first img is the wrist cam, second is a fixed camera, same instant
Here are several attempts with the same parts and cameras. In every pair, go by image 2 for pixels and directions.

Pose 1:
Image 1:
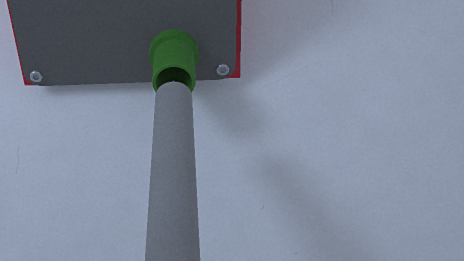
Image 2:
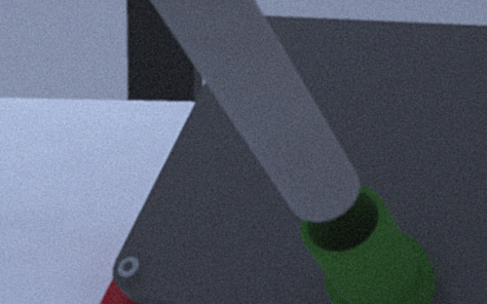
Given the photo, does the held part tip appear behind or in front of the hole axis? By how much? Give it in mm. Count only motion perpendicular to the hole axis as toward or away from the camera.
0.0 mm
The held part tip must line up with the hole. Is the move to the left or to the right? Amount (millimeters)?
0.0 mm
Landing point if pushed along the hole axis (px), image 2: (342, 220)

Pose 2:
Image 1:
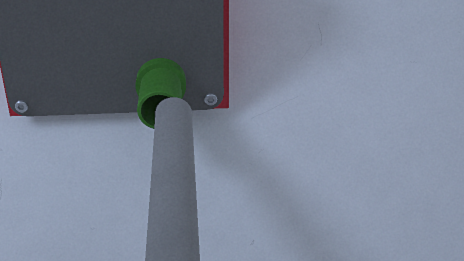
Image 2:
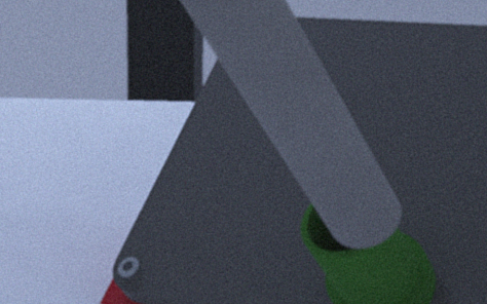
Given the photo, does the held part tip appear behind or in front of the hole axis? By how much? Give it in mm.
In front, 3.7 mm
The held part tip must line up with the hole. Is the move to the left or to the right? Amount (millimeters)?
Left, 3.8 mm
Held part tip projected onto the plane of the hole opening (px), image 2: (369, 224)

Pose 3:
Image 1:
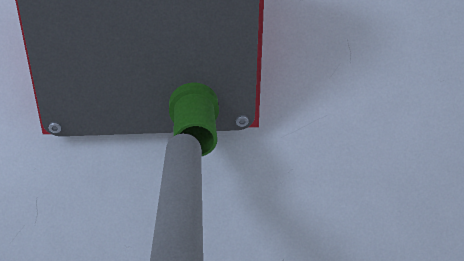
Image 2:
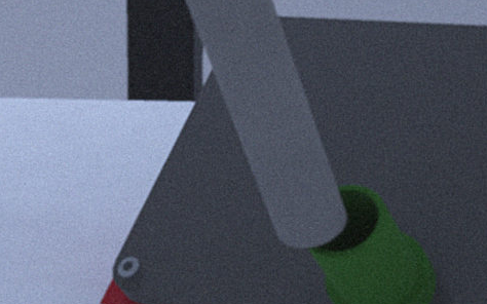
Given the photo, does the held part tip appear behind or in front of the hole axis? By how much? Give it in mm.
Behind, 1.6 mm
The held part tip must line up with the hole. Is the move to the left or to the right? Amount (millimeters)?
Right, 5.1 mm
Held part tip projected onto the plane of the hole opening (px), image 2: (314, 228)

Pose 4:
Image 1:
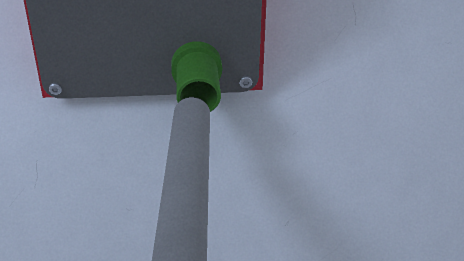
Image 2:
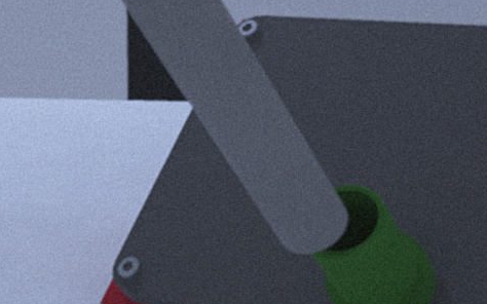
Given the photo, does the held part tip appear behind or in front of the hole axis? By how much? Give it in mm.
In front, 0.8 mm
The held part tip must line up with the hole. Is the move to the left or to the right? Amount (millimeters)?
Right, 5.0 mm
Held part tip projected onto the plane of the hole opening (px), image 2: (320, 236)

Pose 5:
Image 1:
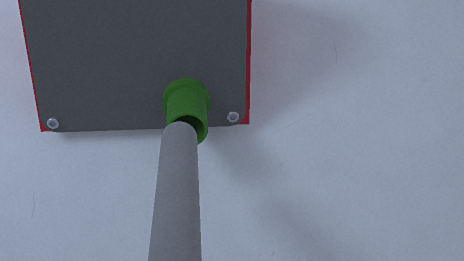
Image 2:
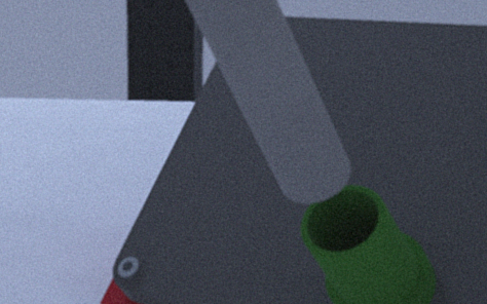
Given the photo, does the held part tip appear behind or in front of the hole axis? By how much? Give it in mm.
Behind, 4.3 mm
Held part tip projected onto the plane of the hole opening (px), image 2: (333, 204)
